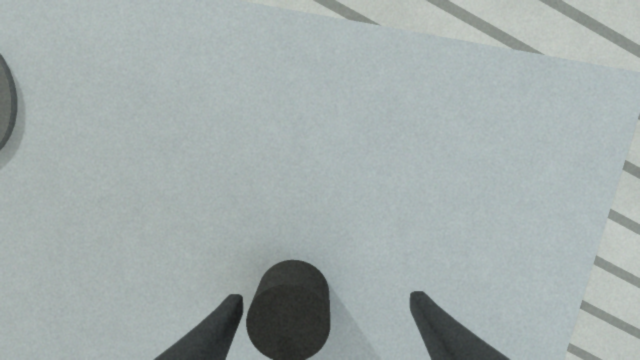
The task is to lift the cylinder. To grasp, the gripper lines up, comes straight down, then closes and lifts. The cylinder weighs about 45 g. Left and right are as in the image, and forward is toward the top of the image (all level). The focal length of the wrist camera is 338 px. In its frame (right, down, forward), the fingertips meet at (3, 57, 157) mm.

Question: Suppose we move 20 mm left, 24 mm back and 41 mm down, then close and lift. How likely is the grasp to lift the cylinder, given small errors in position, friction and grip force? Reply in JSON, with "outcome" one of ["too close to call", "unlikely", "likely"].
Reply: {"outcome": "likely"}

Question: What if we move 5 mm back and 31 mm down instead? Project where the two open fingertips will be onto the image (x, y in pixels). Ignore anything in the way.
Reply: (256, 284) and (394, 282)
